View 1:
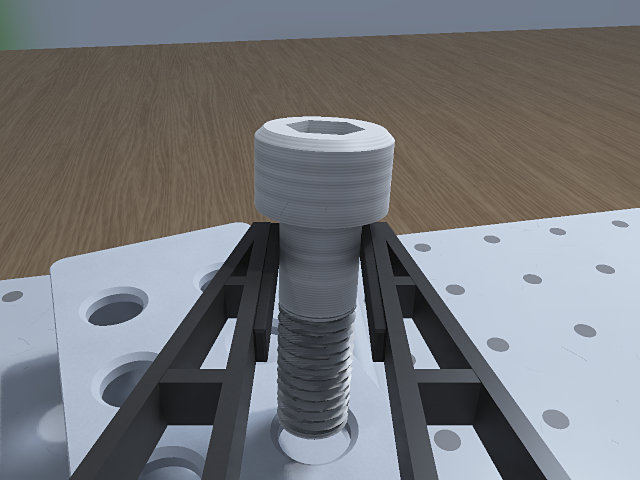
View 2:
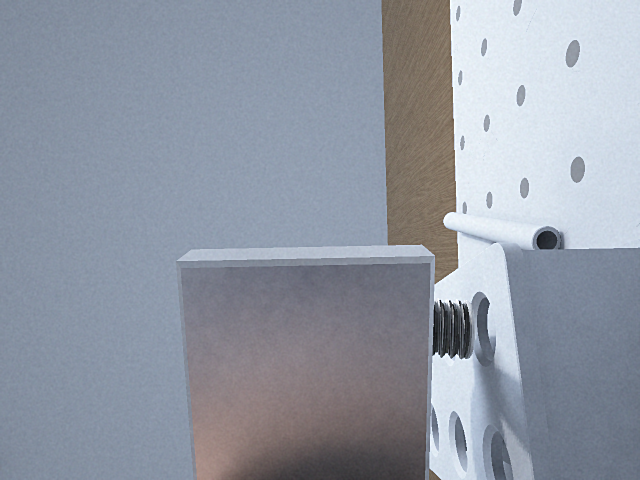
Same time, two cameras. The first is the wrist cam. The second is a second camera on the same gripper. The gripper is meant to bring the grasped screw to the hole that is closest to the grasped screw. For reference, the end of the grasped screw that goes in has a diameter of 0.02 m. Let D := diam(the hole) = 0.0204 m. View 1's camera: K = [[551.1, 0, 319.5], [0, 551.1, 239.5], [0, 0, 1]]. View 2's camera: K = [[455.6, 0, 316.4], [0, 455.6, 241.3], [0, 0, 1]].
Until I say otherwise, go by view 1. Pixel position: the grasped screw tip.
[312, 416]

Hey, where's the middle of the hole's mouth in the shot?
[314, 428]

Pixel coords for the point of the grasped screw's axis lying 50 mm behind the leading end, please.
[319, 248]

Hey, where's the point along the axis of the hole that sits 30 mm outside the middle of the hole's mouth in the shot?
[313, 343]

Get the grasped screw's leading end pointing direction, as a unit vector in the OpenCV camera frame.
[-0.04, 0.93, 0.37]

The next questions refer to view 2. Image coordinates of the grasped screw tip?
[469, 329]

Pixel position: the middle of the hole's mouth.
[481, 328]

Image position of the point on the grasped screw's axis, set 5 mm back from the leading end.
[453, 328]

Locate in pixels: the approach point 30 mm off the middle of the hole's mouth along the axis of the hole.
[390, 330]

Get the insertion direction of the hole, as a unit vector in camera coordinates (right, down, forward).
[1.00, -0.02, 0.00]

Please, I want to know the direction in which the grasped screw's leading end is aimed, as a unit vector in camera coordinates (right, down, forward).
[0.99, 0.04, -0.12]

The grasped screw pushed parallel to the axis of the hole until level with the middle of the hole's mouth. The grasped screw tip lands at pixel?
[480, 329]

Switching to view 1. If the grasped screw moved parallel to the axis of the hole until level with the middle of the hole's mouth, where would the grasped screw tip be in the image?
[312, 426]

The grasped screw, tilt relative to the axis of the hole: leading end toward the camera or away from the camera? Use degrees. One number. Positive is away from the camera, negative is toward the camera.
-7

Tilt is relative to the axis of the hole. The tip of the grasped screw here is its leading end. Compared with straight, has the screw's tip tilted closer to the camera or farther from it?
Closer to the camera.

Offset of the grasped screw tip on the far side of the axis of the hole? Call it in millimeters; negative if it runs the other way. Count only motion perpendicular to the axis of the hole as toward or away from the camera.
0.7

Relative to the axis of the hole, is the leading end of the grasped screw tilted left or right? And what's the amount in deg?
left, 2 degrees
